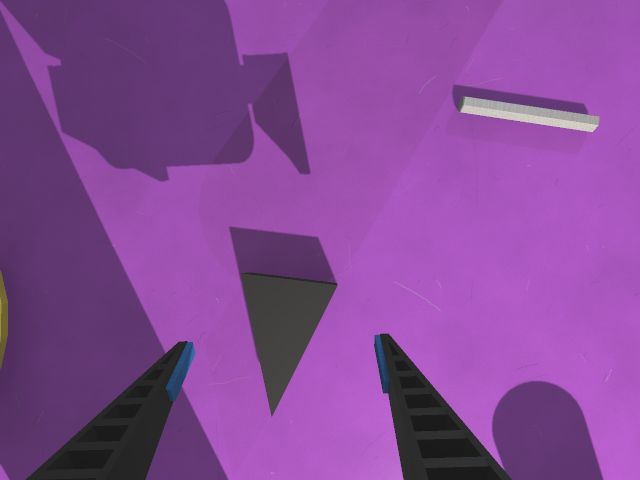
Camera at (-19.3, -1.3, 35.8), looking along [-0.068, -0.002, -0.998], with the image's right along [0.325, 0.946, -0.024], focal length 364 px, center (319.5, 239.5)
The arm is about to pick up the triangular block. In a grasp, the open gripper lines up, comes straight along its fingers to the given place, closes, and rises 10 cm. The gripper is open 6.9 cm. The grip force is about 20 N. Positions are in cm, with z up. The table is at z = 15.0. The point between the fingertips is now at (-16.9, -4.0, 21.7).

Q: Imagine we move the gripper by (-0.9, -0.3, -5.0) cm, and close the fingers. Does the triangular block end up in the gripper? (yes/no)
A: yes

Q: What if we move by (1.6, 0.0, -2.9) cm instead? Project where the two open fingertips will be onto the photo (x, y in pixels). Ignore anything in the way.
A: (227, 365) and (377, 359)

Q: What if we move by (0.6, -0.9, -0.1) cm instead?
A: (179, 368) and (358, 362)

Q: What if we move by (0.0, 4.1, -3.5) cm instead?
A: (301, 302) and (446, 296)

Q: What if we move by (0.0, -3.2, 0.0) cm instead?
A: (115, 374) and (293, 367)
